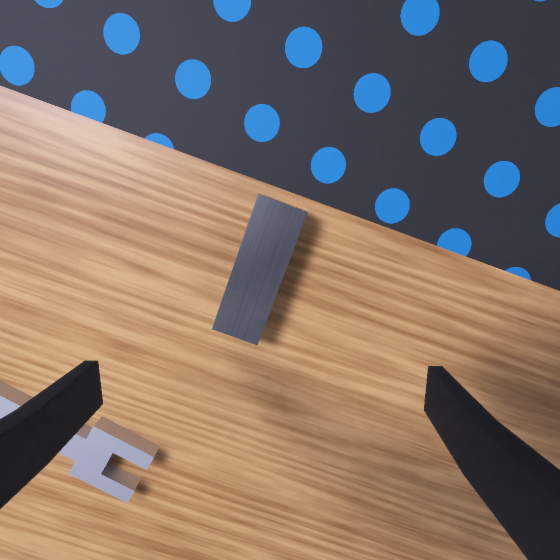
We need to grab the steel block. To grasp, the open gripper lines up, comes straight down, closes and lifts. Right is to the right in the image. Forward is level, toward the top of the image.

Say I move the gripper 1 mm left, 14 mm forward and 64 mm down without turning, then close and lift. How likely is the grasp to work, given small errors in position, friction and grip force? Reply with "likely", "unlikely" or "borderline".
likely

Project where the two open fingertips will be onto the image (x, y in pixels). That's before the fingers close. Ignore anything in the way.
[160, 293] and [379, 295]

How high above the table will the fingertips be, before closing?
7 mm

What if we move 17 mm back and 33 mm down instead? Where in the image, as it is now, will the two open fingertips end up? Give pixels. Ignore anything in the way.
[144, 381] and [394, 386]

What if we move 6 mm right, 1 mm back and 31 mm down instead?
[153, 349] and [414, 353]
